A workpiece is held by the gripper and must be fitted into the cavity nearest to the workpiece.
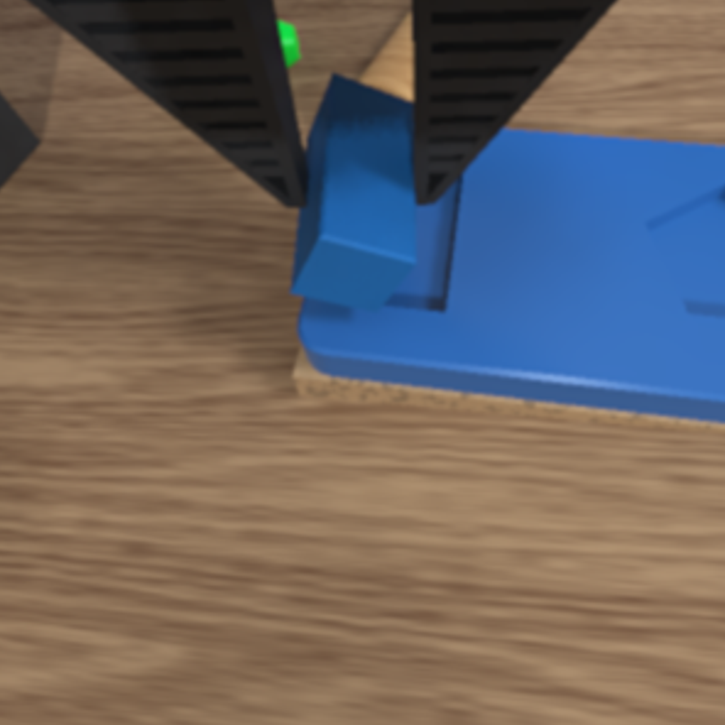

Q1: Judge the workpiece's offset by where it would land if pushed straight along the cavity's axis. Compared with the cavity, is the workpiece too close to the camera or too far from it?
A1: Too close
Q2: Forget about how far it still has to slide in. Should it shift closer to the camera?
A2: No
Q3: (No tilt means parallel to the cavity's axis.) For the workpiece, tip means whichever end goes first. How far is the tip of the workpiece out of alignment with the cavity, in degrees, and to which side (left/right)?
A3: 26 degrees, left
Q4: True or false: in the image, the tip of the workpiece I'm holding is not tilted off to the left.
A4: False
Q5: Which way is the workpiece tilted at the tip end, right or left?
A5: Left
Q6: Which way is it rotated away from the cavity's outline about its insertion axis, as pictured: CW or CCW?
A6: CCW
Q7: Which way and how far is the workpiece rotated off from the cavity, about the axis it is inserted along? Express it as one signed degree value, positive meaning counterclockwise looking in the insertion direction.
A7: +9°
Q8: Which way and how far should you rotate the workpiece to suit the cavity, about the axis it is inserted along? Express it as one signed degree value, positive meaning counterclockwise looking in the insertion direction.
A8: -9°
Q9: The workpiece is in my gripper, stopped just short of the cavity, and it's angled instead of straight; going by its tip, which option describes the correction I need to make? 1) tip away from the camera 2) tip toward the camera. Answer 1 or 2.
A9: 2
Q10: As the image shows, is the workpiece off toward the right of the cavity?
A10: No
